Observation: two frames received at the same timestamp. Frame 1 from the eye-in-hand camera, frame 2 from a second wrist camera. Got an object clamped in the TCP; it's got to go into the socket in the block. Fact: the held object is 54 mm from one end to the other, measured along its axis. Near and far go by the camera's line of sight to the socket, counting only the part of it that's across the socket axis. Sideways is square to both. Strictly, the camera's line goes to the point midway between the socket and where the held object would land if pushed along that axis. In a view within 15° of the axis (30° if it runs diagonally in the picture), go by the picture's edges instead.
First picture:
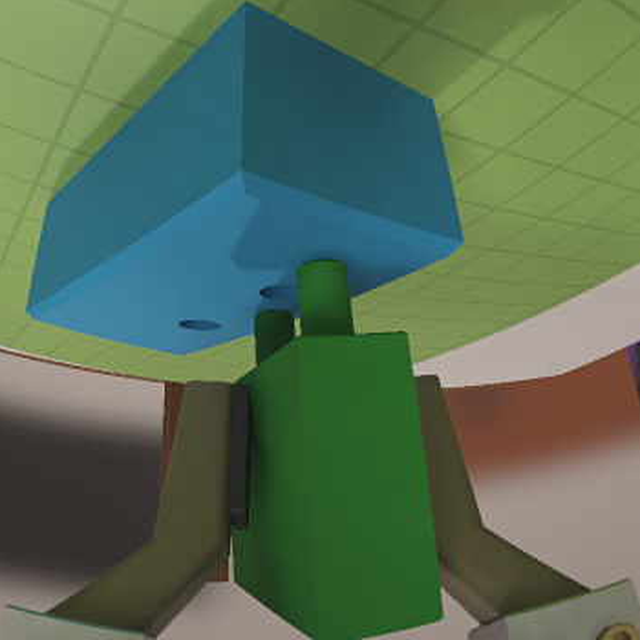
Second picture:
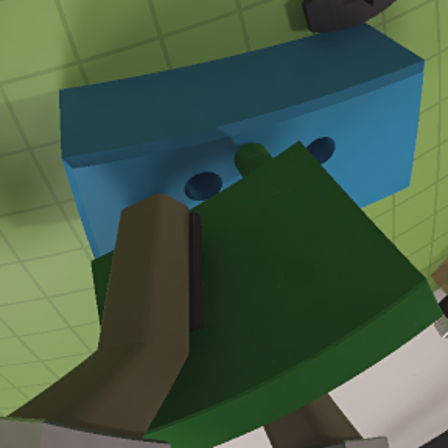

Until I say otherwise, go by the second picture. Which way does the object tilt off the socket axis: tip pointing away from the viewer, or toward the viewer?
away

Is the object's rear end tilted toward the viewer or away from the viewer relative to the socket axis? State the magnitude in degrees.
toward, 3°

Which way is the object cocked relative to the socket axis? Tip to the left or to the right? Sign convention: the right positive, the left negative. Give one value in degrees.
-1

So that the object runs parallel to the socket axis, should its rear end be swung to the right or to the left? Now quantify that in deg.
left, 1°

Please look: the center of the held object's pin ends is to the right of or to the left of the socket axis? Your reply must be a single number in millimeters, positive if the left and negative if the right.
+15

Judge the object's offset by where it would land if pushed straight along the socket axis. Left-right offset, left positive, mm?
15 mm

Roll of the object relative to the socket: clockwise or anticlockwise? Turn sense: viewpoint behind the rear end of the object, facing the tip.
anticlockwise

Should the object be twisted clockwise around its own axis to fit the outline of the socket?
yes

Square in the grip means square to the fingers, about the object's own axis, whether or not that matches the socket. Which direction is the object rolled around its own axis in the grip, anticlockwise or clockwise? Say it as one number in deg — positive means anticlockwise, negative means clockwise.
-15
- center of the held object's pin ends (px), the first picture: (294, 292)
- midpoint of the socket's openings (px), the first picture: (238, 310)
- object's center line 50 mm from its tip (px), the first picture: (316, 580)
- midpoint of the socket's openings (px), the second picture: (263, 170)
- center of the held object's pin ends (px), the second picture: (194, 189)
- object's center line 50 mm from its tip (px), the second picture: (283, 371)
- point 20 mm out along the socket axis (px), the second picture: (300, 226)
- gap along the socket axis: 1 mm
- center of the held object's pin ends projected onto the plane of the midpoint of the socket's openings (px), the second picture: (194, 187)
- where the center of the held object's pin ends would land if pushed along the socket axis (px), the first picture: (294, 289)

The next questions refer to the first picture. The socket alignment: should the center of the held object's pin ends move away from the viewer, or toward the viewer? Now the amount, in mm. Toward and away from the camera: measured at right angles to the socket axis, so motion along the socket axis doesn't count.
away, 13 mm

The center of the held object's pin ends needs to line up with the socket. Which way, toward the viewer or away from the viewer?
away

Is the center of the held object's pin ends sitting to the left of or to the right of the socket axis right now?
right

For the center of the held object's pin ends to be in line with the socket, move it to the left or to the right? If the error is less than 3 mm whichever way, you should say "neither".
left
